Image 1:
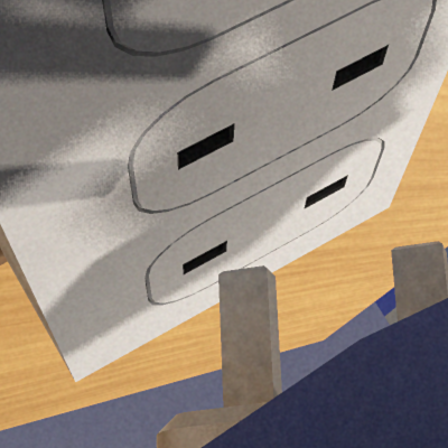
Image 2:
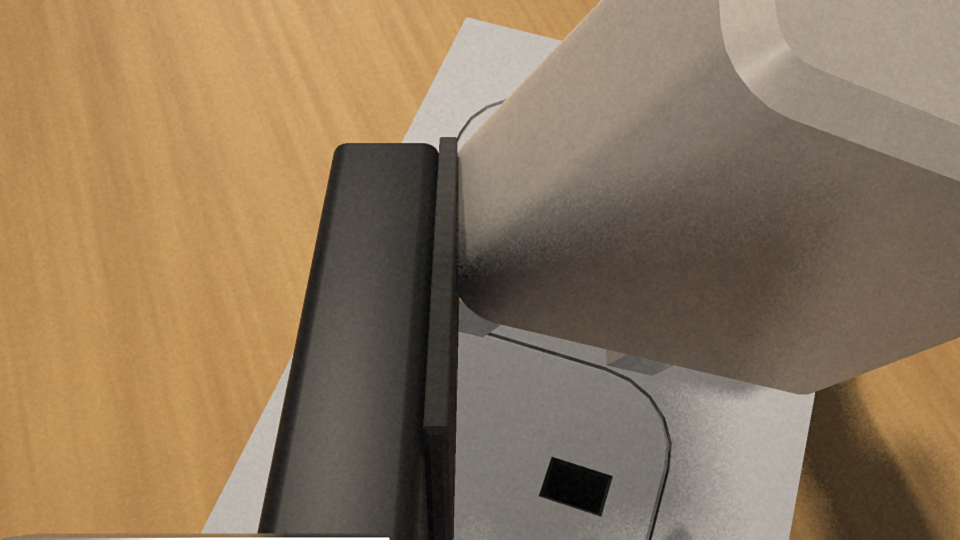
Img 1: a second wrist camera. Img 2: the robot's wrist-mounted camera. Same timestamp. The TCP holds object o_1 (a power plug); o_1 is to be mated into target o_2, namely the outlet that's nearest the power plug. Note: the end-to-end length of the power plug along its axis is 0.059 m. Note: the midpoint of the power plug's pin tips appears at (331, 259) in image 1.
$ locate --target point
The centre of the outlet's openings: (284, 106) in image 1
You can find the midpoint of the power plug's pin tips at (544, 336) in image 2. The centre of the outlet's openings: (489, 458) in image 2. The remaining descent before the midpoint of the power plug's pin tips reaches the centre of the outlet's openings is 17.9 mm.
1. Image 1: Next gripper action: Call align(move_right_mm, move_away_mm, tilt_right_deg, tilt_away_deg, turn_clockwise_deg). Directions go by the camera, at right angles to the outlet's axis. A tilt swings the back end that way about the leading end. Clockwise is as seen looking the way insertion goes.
align(5.4, -6.9, 27, 9, 19)

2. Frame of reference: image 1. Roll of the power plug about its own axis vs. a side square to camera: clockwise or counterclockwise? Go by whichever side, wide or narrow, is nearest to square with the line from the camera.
counterclockwise

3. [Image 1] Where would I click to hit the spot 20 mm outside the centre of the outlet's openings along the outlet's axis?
(372, 240)

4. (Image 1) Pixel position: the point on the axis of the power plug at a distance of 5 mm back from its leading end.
(334, 298)

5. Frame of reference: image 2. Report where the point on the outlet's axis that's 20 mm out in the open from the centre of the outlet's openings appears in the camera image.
(493, 378)

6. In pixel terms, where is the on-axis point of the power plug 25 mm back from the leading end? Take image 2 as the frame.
(681, 250)

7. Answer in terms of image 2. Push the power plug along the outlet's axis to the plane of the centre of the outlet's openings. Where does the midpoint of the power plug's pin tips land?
(534, 409)

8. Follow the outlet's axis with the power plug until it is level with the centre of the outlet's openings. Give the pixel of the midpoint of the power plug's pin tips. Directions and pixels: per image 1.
(258, 144)
